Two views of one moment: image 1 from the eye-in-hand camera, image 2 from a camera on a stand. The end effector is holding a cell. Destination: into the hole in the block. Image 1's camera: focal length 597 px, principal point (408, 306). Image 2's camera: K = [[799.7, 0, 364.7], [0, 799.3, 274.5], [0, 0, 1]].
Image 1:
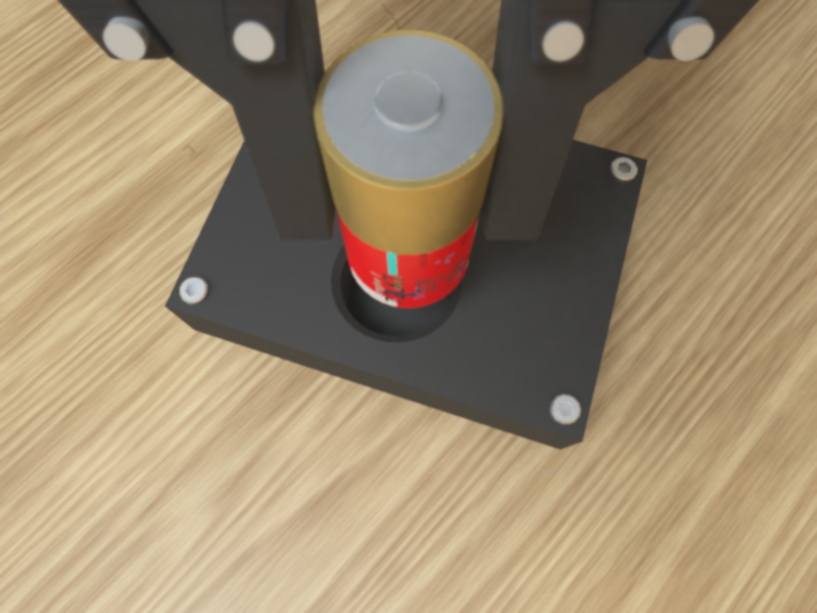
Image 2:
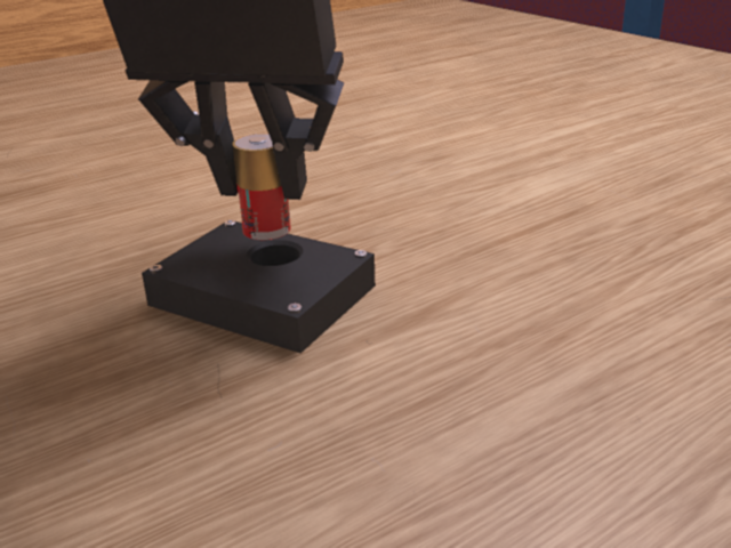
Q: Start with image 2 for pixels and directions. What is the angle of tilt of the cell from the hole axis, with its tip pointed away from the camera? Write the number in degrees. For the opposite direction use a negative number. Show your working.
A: Tip at (267, 230)
50 mm back along its center line: (258, 141)
If it were straight, that would be at (258, 141)
The difference has a component of 0.0 px further from the camera
At about 0.65 px/mm, that's 0.0 / 0.65 = 0.0 mm
Its tail end leans asin(0.0 / 50) = 0° that way
Answer: 0
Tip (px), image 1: (408, 251)
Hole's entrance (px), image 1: (396, 278)
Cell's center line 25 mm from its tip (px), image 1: (408, 194)
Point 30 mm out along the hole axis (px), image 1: (393, 222)
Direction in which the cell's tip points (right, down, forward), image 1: [0.00, 0.31, 0.95]
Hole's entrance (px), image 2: (274, 252)
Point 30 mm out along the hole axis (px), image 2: (270, 202)
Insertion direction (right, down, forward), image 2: [0.03, 0.88, 0.48]
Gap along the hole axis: 14.1 mm
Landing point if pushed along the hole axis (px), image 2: (269, 253)
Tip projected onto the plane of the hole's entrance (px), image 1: (408, 275)
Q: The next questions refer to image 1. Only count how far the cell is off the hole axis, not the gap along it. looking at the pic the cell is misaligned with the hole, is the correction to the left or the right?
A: to the left
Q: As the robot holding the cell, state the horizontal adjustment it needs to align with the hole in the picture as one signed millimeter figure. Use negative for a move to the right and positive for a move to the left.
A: +2.9 mm
